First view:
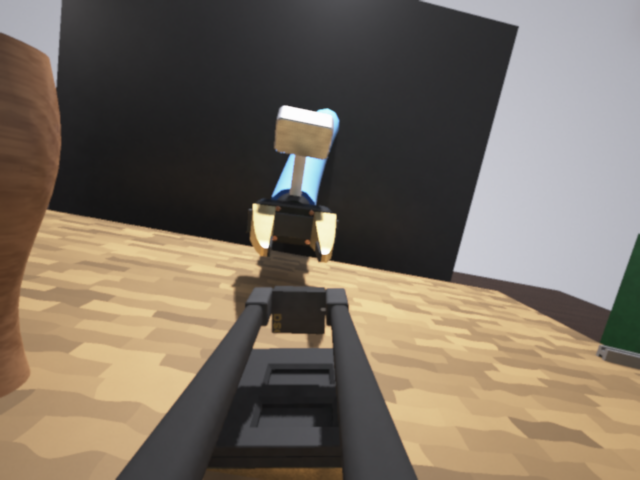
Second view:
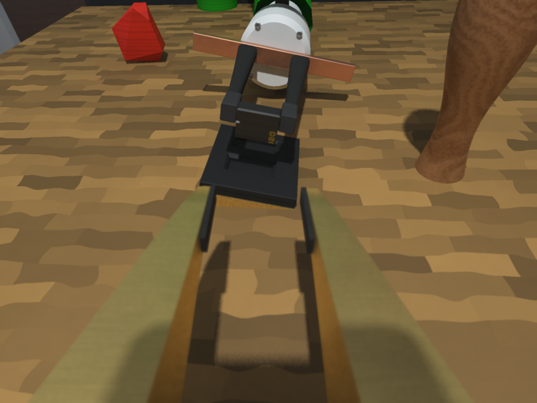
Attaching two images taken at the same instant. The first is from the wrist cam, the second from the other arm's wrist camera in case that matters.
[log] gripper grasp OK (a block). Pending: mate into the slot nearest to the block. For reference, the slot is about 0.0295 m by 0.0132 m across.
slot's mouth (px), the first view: (299, 373)
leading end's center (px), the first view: (298, 331)
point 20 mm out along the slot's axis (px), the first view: (299, 334)
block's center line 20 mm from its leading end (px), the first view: (299, 289)
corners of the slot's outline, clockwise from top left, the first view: (271, 365), (329, 365), (330, 381), (266, 381)
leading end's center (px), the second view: (255, 137)
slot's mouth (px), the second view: (250, 165)
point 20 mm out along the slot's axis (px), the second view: (254, 139)
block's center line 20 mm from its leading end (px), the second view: (259, 109)
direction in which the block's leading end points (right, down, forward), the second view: [-0.13, 0.64, 0.75]
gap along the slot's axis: 22 mm
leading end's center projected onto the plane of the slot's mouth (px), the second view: (251, 165)
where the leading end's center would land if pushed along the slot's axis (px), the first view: (298, 373)
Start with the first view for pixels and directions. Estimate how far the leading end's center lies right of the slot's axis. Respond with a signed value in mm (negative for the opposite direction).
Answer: 0
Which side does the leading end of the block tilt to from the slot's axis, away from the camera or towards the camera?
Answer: towards
